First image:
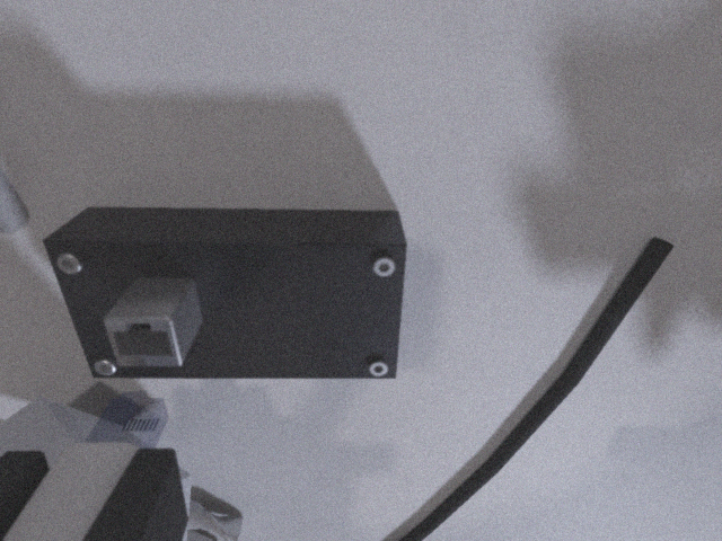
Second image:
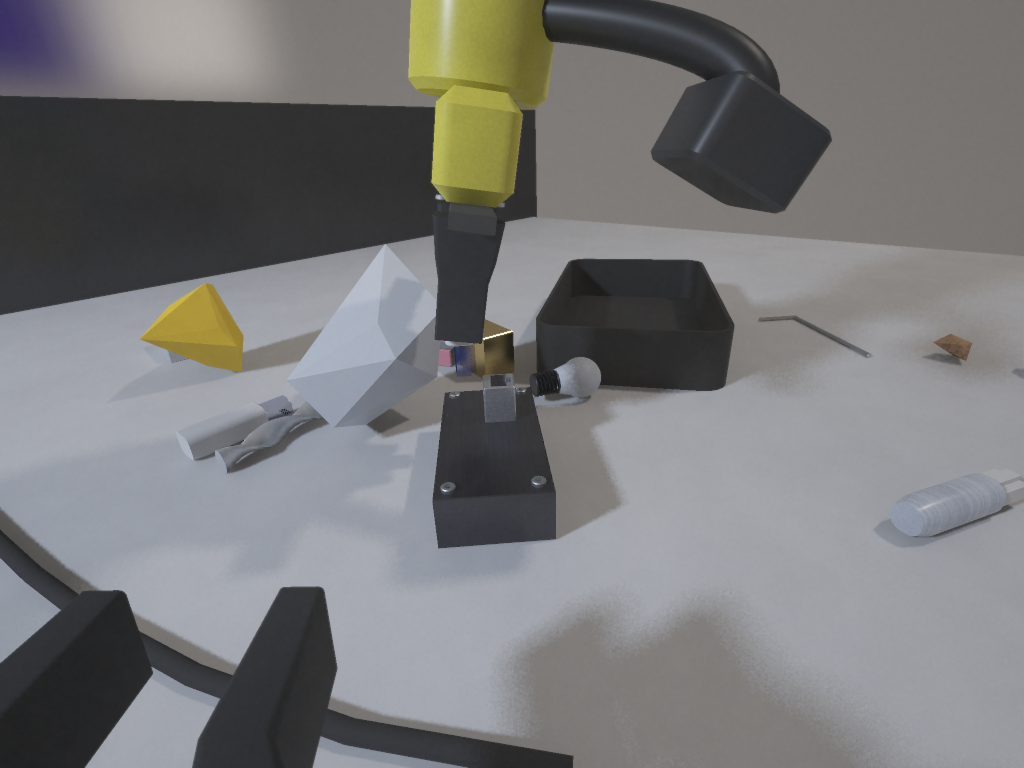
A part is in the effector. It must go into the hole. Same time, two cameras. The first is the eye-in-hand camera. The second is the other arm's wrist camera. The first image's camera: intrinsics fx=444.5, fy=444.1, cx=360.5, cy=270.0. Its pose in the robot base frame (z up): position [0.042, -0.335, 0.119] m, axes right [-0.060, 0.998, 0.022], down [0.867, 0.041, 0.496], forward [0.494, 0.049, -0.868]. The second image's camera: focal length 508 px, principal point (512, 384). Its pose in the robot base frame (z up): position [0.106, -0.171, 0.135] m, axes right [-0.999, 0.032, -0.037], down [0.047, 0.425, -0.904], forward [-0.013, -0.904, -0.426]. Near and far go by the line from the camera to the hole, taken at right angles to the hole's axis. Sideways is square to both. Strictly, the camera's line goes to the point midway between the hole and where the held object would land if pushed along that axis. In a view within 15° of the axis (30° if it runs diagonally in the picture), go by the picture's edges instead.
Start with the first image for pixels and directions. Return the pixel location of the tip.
(141, 407)

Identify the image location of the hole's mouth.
(143, 343)

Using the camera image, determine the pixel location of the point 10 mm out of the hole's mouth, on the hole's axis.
(123, 374)

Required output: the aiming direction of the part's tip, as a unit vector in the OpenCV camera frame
[-0.02, -0.50, 0.87]

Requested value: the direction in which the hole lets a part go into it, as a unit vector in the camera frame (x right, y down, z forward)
[-0.02, -0.50, 0.87]

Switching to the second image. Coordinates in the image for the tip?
(464, 371)

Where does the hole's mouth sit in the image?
(498, 380)

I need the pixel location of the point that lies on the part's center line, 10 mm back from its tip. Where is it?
(462, 350)

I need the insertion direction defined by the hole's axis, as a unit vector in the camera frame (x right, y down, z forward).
[0.04, 0.90, 0.43]

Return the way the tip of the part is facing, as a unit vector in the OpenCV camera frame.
[0.04, 0.90, 0.42]

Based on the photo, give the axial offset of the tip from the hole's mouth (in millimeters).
4.7 mm

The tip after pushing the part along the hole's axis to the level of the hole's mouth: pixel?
(464, 380)

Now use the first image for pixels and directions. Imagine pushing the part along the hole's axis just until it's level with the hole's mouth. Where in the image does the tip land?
(149, 392)

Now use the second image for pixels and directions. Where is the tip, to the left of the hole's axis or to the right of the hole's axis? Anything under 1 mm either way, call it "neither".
Left

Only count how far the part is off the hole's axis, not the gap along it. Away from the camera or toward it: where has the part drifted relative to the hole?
Away from it

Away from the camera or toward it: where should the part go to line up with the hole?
Toward it

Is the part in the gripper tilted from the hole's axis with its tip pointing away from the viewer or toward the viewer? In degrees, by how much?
0 degrees
